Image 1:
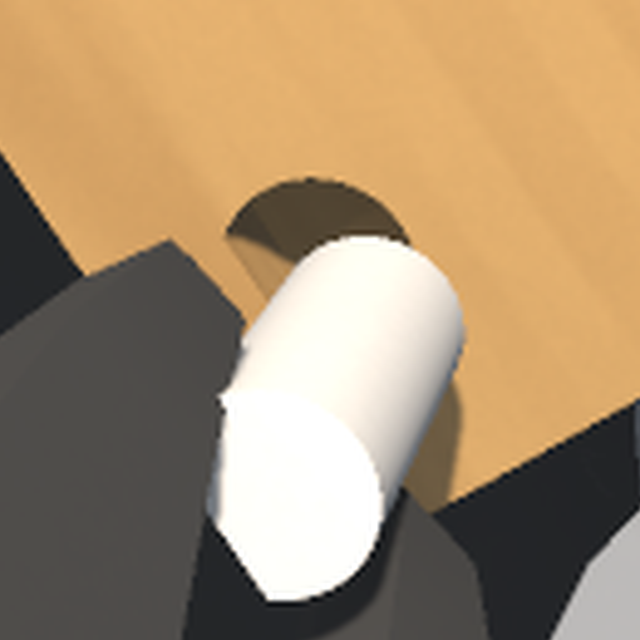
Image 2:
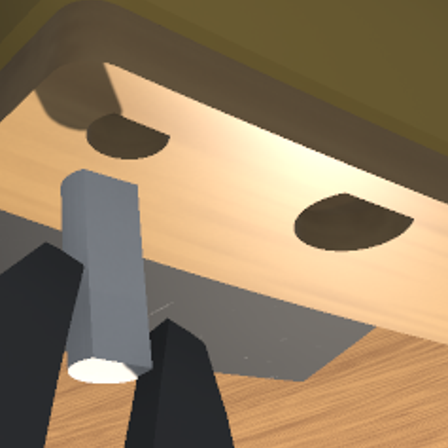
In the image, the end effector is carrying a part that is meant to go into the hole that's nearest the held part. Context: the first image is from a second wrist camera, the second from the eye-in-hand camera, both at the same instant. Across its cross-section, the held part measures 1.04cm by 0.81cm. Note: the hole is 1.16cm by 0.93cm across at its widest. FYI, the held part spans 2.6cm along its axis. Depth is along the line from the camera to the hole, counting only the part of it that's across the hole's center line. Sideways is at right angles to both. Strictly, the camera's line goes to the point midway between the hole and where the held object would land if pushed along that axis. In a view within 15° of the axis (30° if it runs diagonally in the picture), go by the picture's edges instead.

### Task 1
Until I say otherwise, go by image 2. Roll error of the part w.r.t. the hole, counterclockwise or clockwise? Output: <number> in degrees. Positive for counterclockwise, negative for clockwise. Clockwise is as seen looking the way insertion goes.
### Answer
0
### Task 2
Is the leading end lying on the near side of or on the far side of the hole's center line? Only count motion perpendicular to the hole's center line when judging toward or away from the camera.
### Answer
far side
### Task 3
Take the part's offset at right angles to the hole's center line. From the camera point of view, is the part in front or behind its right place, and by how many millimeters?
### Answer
Behind, 1.4 mm
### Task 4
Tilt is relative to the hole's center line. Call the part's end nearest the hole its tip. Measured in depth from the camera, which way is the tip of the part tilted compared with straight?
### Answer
Toward the camera
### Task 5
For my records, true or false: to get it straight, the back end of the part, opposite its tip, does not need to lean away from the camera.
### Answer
True
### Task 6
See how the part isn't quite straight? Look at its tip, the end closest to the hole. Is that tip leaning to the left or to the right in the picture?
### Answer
Left
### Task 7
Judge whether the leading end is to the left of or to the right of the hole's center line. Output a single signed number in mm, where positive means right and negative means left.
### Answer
-3.8
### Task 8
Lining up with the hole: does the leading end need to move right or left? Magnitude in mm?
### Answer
right, 3.8 mm
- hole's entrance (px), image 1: (318, 273)
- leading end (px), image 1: (370, 327)
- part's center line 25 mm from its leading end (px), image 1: (273, 488)
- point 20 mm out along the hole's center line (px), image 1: (256, 407)
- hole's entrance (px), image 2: (127, 136)
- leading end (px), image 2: (99, 186)
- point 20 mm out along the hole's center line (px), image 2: (127, 266)
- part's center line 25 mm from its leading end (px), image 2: (109, 362)
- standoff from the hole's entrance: 7.3 mm
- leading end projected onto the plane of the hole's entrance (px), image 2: (100, 141)
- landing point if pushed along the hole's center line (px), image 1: (388, 281)
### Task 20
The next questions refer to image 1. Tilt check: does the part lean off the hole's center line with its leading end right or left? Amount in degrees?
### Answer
right, 3°
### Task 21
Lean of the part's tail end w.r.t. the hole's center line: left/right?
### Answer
left
